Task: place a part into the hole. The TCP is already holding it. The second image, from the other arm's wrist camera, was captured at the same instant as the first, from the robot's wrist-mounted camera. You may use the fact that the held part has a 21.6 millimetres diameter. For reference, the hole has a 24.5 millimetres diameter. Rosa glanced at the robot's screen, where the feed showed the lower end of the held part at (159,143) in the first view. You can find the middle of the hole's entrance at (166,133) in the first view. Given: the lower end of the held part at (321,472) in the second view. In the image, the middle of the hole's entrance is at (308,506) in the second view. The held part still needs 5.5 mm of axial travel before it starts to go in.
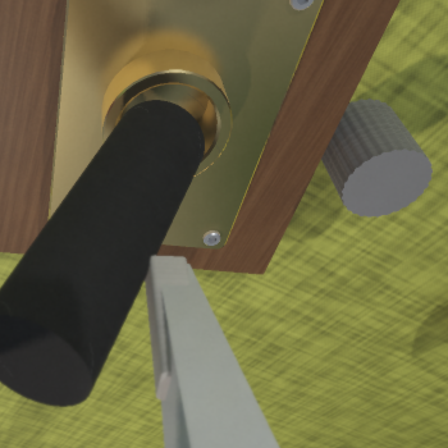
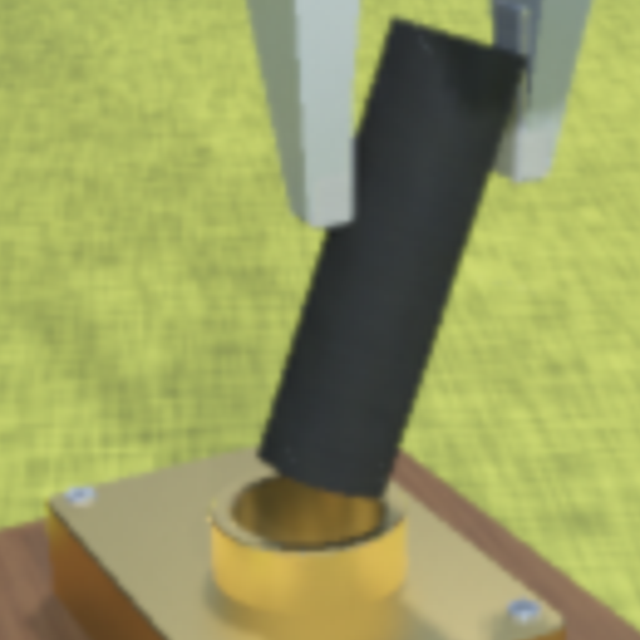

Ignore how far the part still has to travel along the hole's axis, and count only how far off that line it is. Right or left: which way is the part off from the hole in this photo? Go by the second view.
It's off to the right.
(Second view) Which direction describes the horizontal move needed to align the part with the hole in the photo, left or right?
Left
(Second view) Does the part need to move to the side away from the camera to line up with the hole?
No
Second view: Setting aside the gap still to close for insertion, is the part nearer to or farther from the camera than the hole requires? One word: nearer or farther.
farther
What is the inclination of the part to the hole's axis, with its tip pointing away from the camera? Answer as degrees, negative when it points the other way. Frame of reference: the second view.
-11
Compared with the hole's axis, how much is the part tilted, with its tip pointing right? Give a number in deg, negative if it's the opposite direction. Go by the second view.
-19
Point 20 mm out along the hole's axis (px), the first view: (174,181)
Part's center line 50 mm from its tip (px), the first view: (78,279)
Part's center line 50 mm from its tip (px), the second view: (418,168)
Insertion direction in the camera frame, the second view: [0.05, 0.89, 0.45]
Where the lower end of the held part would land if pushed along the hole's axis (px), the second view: (322,503)
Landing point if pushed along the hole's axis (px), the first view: (157,131)
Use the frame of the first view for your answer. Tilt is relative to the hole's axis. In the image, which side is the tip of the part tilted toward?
Right
